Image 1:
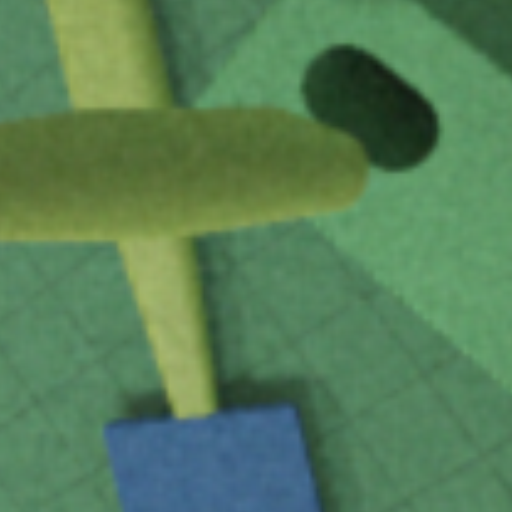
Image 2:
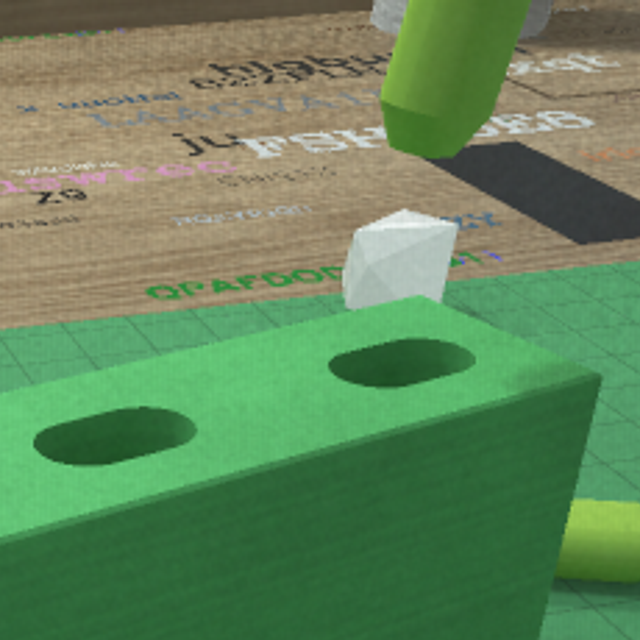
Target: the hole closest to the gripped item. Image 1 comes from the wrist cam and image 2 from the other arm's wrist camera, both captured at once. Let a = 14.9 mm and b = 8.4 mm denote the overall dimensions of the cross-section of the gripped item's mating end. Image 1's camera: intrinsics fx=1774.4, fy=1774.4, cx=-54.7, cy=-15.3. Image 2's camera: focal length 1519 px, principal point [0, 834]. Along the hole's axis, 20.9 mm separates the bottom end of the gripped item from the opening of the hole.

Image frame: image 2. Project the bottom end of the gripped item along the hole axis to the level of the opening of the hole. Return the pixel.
[390, 355]
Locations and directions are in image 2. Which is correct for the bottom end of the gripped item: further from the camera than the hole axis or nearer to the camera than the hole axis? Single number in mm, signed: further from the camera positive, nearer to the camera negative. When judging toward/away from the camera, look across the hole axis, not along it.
1.5
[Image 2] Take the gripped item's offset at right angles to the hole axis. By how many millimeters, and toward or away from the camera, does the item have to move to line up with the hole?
1.5 mm toward the camera.
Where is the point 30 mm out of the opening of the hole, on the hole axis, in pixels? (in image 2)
[450, 53]
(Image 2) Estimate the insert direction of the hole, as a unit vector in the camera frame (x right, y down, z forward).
[0.01, 0.78, 0.63]
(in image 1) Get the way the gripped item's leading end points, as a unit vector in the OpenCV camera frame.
[0.54, 0.05, 0.84]
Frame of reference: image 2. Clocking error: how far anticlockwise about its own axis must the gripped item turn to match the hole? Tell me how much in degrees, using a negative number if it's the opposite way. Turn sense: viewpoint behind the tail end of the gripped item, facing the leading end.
-21.1
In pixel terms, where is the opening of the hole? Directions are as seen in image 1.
[369, 108]
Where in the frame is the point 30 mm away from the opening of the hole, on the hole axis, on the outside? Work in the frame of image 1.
[305, 161]
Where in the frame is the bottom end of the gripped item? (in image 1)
[314, 157]
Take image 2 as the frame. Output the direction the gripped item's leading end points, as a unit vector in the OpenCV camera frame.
[-0.19, 0.80, 0.57]
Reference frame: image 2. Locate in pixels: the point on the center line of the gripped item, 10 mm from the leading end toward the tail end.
[457, 39]
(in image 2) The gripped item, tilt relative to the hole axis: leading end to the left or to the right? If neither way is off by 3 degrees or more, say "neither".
Left
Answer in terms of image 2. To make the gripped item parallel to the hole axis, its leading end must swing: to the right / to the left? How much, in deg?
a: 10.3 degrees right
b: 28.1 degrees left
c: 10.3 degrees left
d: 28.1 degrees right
a
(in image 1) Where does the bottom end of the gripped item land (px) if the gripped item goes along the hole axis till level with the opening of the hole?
[357, 120]
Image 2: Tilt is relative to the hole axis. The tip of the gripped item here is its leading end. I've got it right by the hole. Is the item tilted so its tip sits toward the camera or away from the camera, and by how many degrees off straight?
Tip toward the camera, 6.0°
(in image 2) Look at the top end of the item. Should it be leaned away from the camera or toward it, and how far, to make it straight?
Toward the camera, 6.0 degrees
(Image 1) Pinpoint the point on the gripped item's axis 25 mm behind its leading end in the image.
[216, 165]
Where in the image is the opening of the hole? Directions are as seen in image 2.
[402, 362]
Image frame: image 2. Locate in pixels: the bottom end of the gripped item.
[421, 150]
